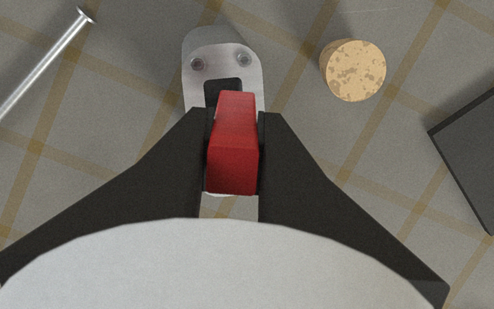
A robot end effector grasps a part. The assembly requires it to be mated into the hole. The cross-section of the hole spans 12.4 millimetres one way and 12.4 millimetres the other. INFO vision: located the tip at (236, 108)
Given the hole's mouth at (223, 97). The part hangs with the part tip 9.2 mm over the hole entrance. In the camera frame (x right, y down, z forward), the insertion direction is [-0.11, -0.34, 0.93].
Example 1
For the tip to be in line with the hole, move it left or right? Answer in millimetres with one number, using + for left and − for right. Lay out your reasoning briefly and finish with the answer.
Tip at (236, 108), hole at (223, 97)
Gap along the axis ≈ 9.2 mm
Pushed straight in, it lands at (233, 101)
Its miss has a component of 9.8 px right
Scale that way ≈ 3.09 px/mm
Offset = 9.8 / 3.09 = 3.2 mm
Final answer: 3.2
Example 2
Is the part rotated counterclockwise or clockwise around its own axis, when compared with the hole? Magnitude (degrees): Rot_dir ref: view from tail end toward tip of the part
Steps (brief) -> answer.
Across its tip, its midline runs from (218, 107) to (254, 109)
Matched to the hole, that would run from (218, 109) to (254, 107)
So it's rolled about 9° clockwise
Final answer: 9° clockwise
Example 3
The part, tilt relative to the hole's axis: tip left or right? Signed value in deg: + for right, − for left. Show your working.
Tip at (236, 108)
50 mm back along its center line: (232, 166)
If it were straight, that would be at (258, 166)
The difference has a component of 25.7 px left
At about 4.53 px/mm, that's 25.7 / 4.53 = 5.7 mm
Its tail end leans asin(5.7 / 50) = 7° that way, so its tip points right
Final answer: 7
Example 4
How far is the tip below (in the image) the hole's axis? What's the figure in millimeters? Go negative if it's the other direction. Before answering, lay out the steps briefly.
Tip at (236, 108), hole at (223, 97)
Gap along the axis ≈ 9.2 mm
Pushed straight in, it lands at (233, 101)
Its miss has a component of 4.0 px toward the bottom of the picture
Scale that way ≈ 3.03 px/mm
Offset = 4.0 / 3.03 = 1.3 mm
Final answer: 1.3
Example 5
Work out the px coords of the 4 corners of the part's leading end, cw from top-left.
(219, 89), (255, 92), (252, 126), (217, 124)
